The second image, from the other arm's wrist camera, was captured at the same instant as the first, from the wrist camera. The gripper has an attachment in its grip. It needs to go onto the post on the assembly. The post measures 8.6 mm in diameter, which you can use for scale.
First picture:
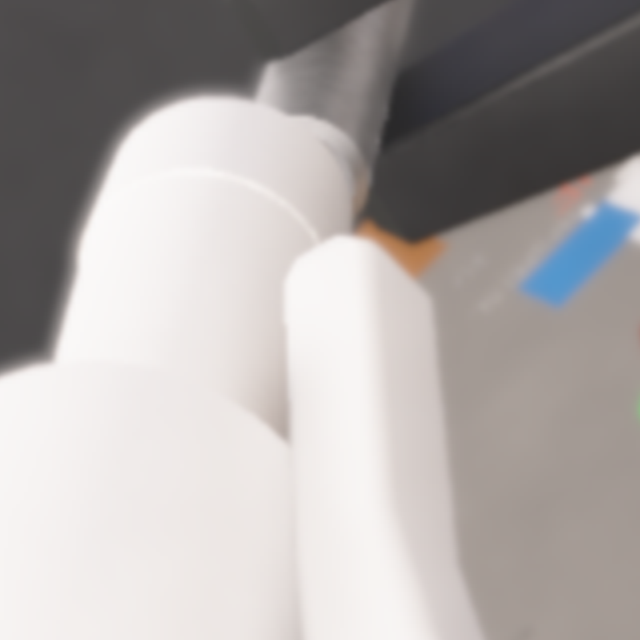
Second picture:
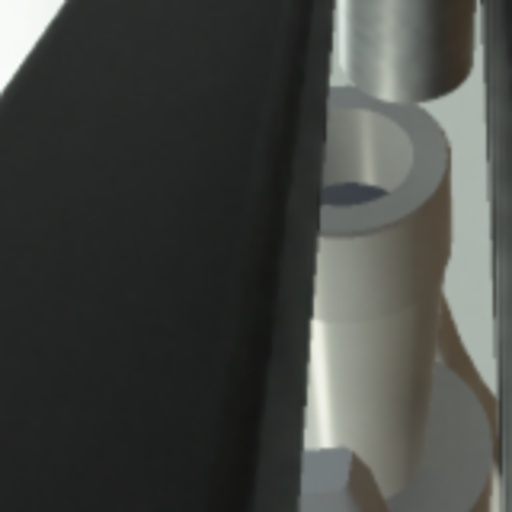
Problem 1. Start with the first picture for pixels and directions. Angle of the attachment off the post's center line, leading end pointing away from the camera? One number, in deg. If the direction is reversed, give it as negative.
-1
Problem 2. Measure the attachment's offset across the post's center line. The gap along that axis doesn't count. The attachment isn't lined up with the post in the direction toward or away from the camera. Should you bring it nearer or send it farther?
Farther
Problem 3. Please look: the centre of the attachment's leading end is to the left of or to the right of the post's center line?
left
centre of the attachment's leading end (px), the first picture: x=230, y=204
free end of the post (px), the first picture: x=298, y=183
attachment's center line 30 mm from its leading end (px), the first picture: x=127, y=533
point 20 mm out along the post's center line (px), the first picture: x=245, y=360
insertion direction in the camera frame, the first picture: [0.22, -0.33, 0.92]
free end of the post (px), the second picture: x=407, y=66
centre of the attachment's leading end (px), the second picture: x=344, y=155
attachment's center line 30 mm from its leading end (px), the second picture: x=357, y=437
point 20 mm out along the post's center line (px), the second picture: x=404, y=277
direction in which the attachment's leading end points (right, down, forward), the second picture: [0.01, -0.79, -0.62]
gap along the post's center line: 8.8 mm
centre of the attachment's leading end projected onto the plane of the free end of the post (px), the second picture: x=343, y=59
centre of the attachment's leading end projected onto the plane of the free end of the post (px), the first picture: x=254, y=134
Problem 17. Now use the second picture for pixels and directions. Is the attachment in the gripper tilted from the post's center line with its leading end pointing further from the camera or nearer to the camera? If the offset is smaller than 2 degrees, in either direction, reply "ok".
ok
